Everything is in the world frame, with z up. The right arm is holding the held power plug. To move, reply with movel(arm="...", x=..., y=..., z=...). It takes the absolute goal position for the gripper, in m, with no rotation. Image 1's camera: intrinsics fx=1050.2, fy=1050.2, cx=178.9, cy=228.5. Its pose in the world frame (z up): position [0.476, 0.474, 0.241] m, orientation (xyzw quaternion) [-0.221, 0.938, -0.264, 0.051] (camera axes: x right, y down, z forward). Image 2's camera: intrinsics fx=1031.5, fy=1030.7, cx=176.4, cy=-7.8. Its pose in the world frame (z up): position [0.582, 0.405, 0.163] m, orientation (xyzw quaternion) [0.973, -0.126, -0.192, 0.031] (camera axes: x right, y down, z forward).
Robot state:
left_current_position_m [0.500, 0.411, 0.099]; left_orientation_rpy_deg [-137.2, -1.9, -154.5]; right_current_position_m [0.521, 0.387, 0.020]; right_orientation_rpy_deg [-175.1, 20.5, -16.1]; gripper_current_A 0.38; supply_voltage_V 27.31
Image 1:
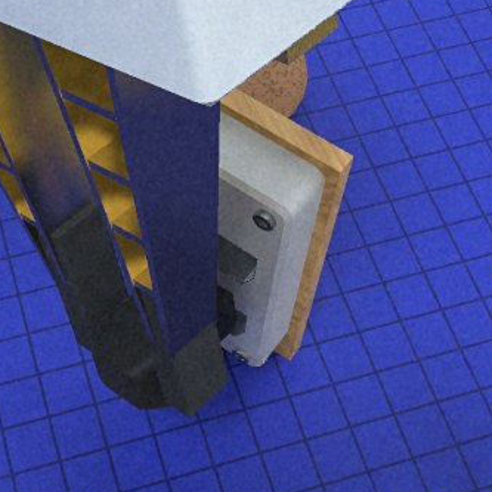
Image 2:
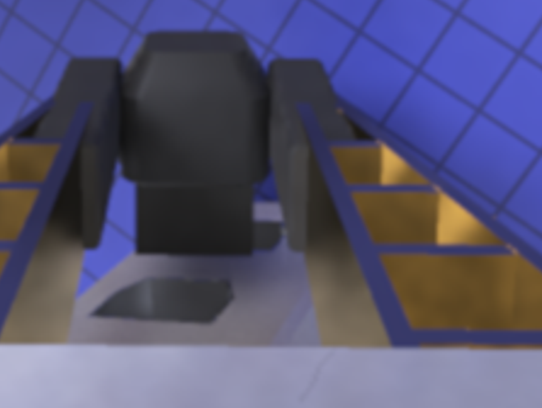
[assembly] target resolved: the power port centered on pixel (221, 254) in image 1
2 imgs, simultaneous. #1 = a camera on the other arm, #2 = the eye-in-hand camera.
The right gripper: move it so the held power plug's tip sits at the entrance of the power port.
movel(arm="right", x=0.521, y=0.382, z=0.034)
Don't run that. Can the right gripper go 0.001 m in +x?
movel(arm="right", x=0.522, y=0.387, z=0.020)
